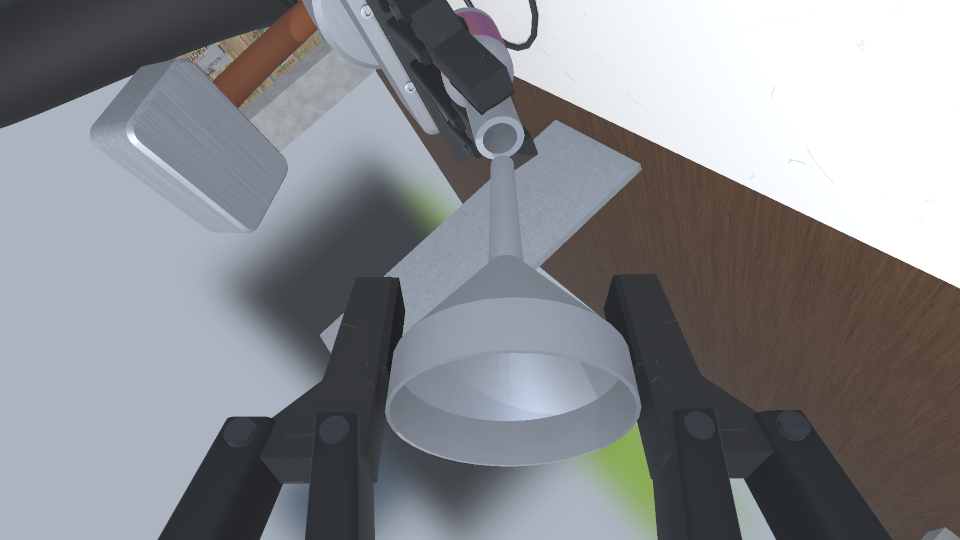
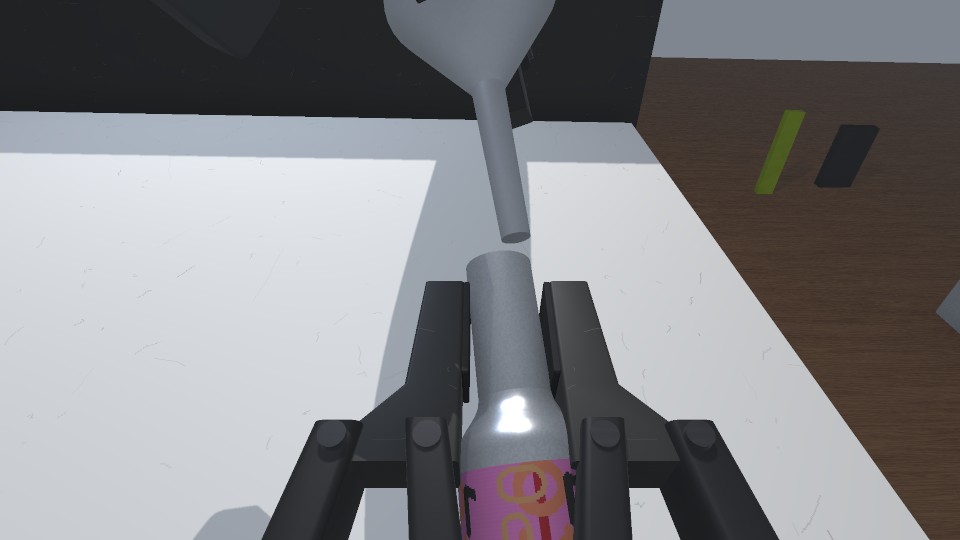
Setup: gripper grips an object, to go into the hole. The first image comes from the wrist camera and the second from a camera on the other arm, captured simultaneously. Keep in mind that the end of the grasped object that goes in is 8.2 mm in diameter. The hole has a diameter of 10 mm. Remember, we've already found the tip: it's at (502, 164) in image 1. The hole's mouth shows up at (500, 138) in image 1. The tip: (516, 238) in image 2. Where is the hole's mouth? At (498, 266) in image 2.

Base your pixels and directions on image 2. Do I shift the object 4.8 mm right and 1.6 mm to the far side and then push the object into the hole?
Not yet. That move goes the wrong way. Swing the object's rear end 2° right and 9° to the far side, pivoting on its tip. Shift the object 4.8 mm left and 1.6 mm to the far side. Then slide it straight in.
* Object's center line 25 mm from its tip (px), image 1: (504, 224)
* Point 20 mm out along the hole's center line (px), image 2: (488, 192)
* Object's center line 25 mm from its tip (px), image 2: (497, 141)
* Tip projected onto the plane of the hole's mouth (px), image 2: (519, 260)
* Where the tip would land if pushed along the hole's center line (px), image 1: (498, 153)
